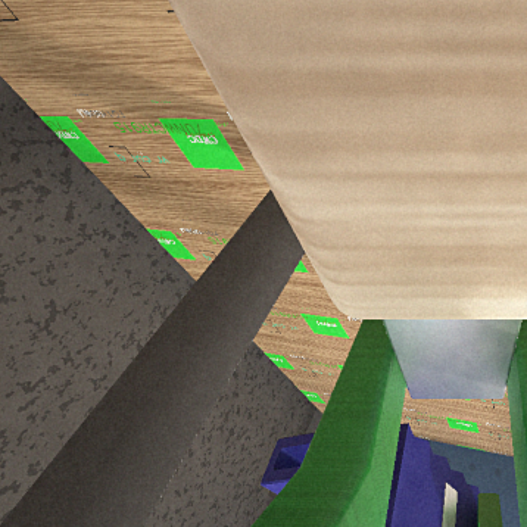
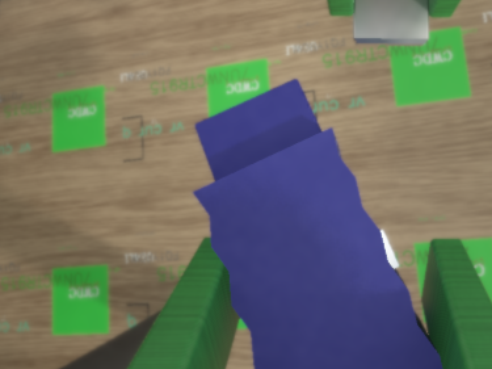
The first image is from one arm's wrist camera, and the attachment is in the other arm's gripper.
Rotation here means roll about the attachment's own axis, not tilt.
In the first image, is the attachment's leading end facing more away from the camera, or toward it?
Toward
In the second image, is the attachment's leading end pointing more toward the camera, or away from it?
Away
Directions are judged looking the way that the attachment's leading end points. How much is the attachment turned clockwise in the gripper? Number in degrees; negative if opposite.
-3
